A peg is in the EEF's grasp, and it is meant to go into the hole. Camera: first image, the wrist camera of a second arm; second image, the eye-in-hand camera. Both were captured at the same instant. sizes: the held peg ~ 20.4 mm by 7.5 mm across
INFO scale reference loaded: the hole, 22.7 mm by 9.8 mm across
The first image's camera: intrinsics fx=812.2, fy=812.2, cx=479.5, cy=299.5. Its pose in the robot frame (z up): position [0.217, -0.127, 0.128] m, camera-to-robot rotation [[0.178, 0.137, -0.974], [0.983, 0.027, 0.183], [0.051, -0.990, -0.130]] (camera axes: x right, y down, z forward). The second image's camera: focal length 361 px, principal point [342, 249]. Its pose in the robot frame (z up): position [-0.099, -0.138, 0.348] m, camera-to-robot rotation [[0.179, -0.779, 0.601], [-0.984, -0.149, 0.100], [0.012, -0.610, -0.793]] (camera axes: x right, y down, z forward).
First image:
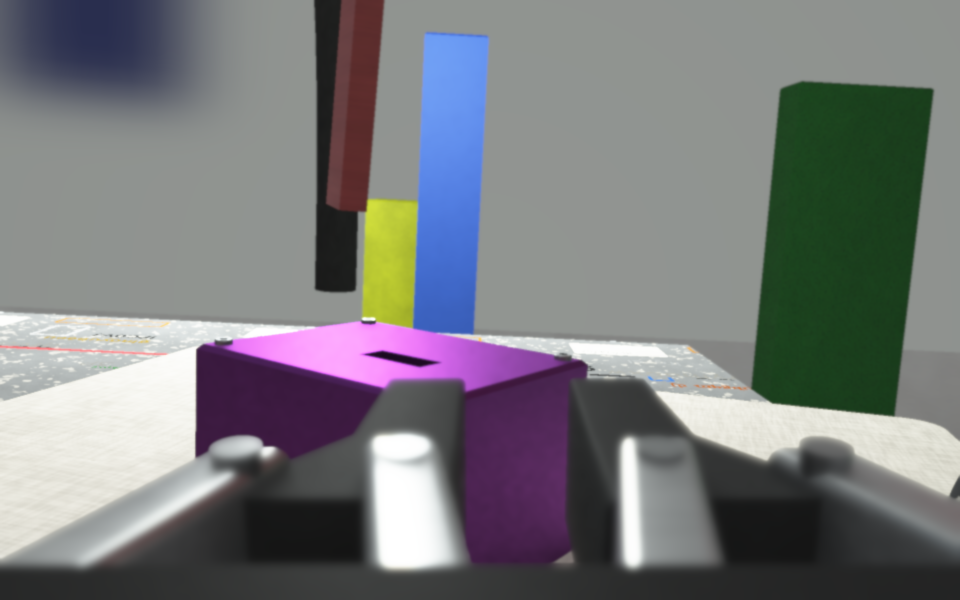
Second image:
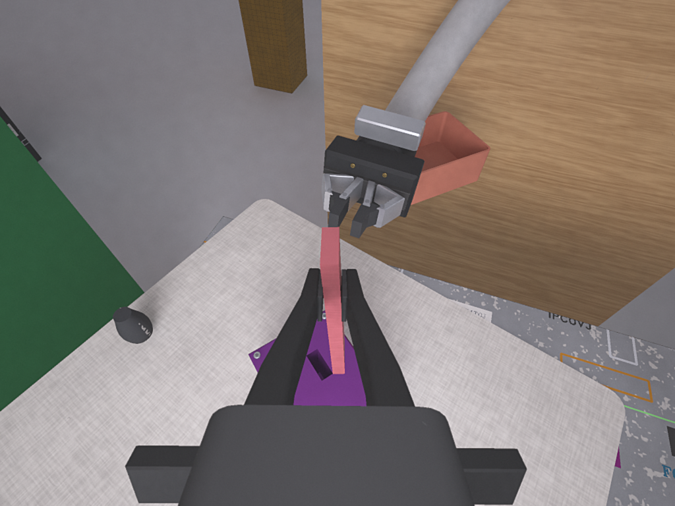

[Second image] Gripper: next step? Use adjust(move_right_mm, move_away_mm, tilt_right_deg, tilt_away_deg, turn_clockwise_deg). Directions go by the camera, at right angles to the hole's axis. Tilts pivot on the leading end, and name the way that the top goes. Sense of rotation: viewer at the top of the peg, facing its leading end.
adjust(-13.7, 11.7, 2, -3, -34)

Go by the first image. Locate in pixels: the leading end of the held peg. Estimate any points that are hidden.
[345, 207]

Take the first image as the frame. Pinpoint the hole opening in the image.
[400, 358]

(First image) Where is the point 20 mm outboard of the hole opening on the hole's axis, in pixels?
[402, 287]

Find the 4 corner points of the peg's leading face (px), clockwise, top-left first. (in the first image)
[326, 203], [351, 205], [366, 212], [339, 210]

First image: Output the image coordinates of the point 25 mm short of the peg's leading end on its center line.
[352, 116]

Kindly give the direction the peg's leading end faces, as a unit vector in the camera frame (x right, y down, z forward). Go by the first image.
[-0.11, 0.98, 0.17]

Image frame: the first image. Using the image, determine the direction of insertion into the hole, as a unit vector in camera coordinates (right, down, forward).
[-0.05, 0.99, 0.13]

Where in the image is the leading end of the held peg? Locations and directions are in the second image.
[339, 358]

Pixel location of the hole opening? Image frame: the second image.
[319, 364]

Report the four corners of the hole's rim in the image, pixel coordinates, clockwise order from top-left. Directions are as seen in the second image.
[306, 355], [317, 348], [333, 373], [321, 380]

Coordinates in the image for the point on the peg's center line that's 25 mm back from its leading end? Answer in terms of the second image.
[337, 340]

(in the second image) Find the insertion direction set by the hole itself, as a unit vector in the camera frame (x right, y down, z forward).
[-0.01, 0.61, 0.79]

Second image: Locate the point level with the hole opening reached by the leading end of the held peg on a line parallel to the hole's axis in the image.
[338, 378]

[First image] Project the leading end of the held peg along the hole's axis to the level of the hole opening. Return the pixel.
[341, 351]
